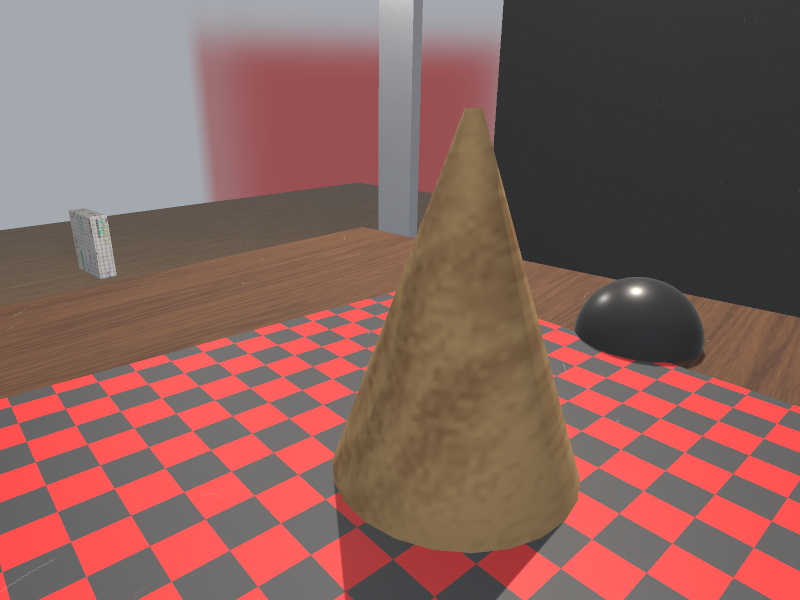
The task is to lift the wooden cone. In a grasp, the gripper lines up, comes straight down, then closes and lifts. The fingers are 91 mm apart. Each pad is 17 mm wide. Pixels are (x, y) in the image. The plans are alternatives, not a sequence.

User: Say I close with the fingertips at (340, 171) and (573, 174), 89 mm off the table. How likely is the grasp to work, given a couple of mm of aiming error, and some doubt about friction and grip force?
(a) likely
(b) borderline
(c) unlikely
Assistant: c

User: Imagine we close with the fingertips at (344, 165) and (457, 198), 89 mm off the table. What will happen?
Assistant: A finger hits the wooden cone on the way in.

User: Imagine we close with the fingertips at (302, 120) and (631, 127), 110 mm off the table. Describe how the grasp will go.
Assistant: It's held firmly, and lifts cleanly.

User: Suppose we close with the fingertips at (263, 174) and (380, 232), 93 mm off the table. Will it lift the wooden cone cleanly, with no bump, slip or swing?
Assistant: No.
